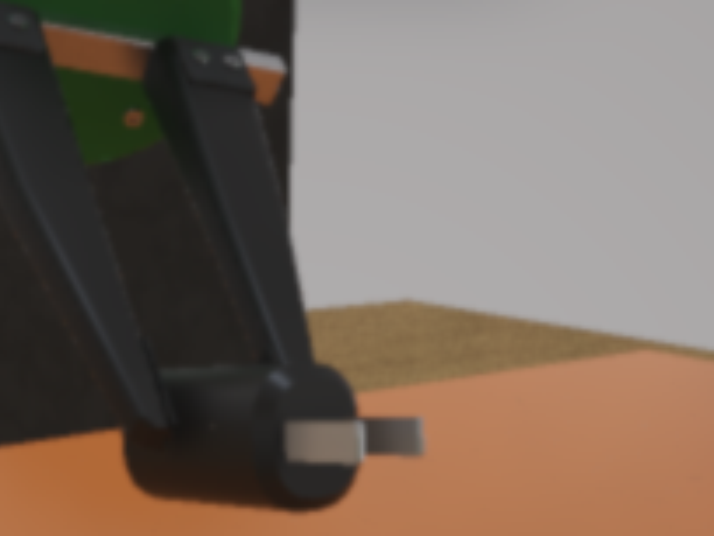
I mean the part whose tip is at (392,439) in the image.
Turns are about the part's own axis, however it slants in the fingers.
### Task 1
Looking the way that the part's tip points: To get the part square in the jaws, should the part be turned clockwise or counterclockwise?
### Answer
counterclockwise

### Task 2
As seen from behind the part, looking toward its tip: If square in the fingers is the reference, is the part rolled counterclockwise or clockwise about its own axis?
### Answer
clockwise

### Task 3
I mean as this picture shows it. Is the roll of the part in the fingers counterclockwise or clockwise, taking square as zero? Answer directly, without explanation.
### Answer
counterclockwise
